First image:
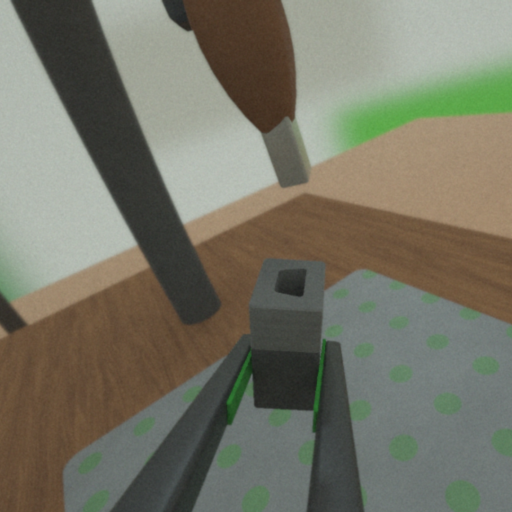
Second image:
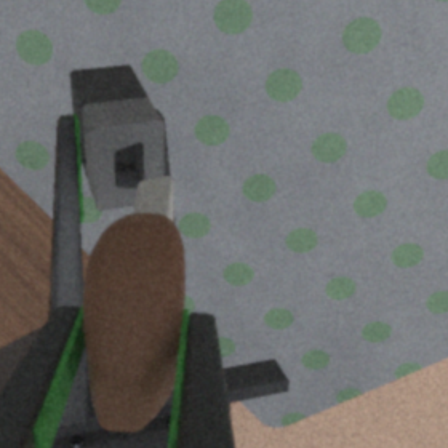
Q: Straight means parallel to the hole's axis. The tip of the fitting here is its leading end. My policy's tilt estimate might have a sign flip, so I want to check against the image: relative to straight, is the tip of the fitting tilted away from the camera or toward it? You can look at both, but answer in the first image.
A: The tip is tilted toward the camera.
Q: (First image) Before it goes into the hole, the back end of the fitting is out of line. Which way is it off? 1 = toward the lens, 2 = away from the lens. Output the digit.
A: 2
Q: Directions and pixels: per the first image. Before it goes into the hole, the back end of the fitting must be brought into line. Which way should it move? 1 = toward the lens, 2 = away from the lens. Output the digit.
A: 1
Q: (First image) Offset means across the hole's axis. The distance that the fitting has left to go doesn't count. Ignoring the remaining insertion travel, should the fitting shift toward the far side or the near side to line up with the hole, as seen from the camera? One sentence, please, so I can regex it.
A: It should shift toward the near side.
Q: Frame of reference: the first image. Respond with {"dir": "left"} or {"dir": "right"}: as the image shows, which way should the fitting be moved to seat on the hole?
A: {"dir": "left"}
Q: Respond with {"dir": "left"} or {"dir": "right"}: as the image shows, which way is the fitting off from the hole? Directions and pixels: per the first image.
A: {"dir": "right"}
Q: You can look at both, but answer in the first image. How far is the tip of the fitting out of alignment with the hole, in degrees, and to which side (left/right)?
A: 20 degrees, right
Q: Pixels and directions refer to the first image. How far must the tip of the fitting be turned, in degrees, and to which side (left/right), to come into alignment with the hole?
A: 20 degrees, left
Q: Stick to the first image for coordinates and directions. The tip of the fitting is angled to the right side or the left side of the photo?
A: It is angled to the right side.
